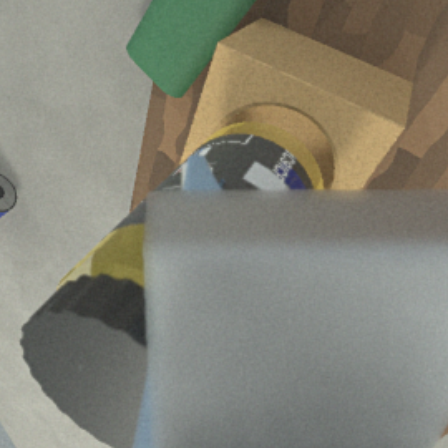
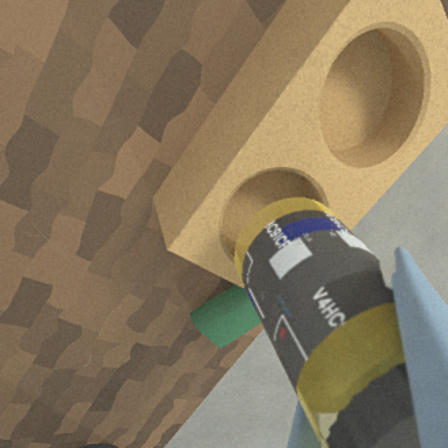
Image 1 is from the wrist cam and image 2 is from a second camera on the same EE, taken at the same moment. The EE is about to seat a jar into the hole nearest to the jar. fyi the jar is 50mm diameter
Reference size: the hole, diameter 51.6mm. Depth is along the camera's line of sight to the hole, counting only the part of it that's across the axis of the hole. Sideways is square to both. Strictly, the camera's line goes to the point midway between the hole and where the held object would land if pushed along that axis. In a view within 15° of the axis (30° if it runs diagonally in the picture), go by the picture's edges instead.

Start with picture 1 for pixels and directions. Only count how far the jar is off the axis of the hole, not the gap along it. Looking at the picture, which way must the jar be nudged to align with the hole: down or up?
Down
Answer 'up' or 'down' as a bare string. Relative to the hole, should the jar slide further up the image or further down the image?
down
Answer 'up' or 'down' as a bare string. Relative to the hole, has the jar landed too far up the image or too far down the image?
up
